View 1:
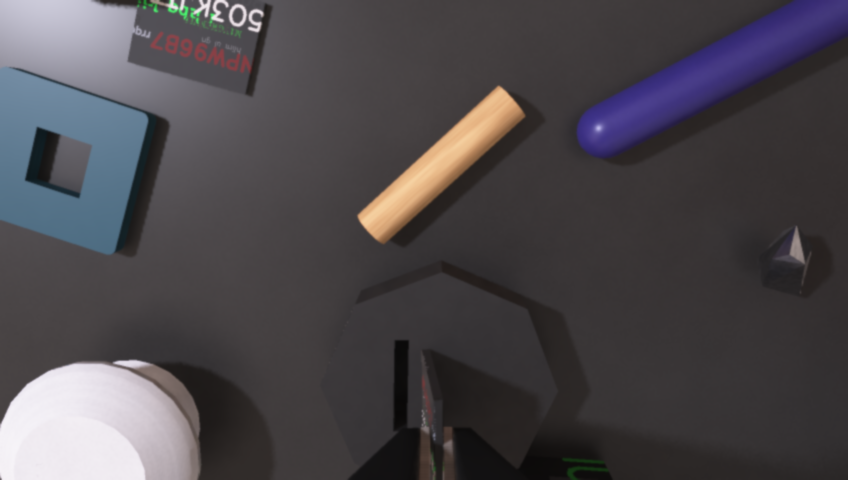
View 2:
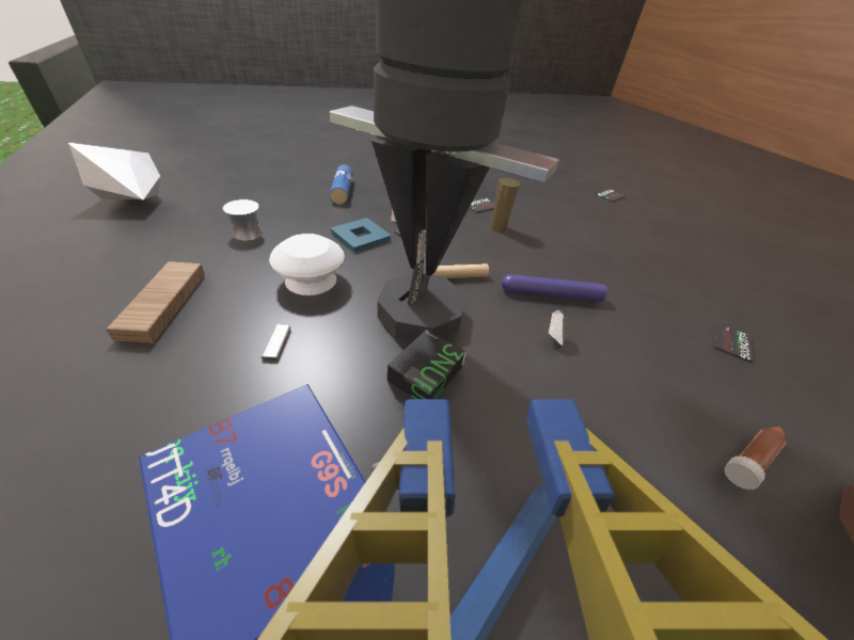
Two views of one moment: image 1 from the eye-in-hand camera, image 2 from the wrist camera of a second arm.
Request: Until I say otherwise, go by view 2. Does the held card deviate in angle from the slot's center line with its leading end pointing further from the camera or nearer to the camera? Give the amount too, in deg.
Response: Further, 3°
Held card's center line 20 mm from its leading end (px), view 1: [433, 426]
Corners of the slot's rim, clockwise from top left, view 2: [397, 299], [418, 282], [422, 284], [402, 301]

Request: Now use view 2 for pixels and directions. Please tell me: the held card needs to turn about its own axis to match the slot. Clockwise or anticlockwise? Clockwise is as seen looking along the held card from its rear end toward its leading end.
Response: Clockwise

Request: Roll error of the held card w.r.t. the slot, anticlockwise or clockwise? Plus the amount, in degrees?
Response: Anticlockwise, 2°
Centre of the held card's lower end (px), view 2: [417, 296]
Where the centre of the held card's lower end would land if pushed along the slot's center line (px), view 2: [417, 296]
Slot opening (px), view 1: [400, 386]

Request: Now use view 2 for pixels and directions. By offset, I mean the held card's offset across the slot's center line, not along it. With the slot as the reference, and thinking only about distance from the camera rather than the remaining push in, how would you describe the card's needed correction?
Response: Further from the camera

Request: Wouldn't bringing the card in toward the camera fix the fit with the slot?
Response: No

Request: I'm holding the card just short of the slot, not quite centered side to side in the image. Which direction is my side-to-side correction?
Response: Leftward.

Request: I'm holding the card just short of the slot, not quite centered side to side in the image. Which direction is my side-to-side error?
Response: Rightward.
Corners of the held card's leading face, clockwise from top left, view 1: [421, 349], [429, 348], [430, 434], [422, 434]
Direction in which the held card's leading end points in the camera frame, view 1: [-0.08, -0.18, 0.98]
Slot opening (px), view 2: [410, 291]
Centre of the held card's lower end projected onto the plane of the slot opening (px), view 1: [426, 391]
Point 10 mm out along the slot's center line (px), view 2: [411, 280]

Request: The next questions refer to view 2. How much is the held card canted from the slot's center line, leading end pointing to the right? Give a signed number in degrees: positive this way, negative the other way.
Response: -5
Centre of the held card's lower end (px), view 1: [426, 392]

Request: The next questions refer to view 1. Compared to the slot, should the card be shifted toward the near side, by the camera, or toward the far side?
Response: Toward the near side, 1 mm.
